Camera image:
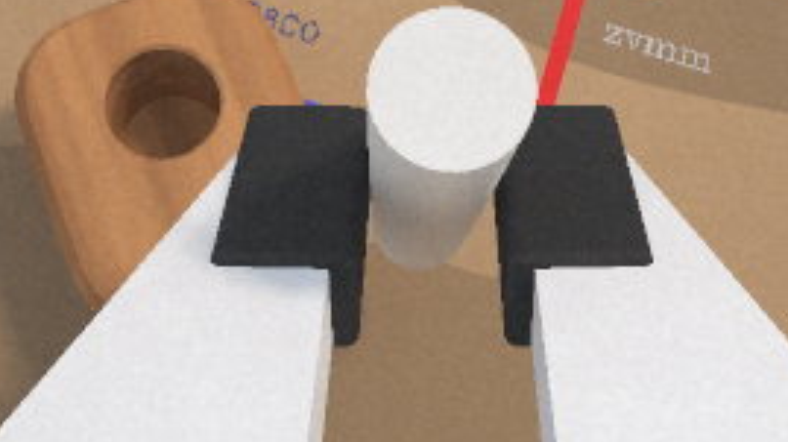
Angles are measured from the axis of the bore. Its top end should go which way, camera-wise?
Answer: Away from the camera.
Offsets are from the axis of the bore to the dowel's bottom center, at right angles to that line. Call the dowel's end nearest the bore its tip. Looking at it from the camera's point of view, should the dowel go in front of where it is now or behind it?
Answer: behind
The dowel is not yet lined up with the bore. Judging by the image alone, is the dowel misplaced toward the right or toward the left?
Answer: Toward the right
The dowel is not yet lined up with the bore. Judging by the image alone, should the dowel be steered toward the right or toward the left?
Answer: Toward the left
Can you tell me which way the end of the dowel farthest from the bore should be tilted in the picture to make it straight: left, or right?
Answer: Right
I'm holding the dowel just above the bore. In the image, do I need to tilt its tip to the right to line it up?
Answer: No
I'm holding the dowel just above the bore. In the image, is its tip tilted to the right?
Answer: Yes
